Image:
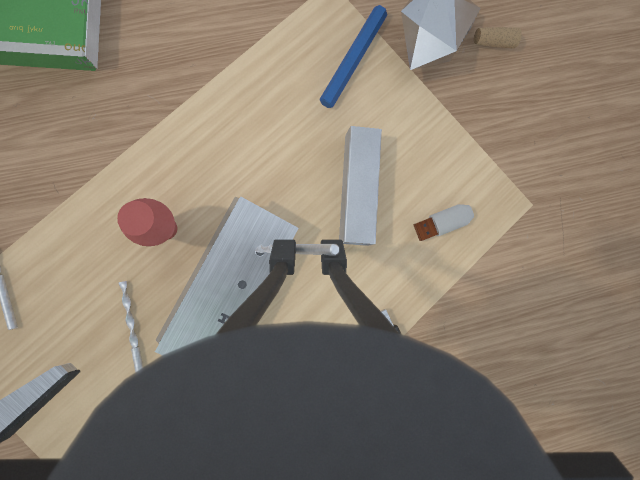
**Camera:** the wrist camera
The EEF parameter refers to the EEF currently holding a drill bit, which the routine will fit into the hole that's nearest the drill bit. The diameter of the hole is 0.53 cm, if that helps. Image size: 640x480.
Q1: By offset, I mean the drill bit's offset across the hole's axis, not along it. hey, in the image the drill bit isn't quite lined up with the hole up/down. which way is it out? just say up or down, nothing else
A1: up
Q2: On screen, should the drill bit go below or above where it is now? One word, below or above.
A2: below
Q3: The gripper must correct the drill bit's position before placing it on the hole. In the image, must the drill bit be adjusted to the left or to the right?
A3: To the right
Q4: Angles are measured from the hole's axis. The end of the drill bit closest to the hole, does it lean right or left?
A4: It leans left.
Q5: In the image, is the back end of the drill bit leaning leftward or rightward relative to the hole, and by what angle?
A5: Rightward, 22°
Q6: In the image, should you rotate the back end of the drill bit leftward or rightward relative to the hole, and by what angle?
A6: Leftward, 22°
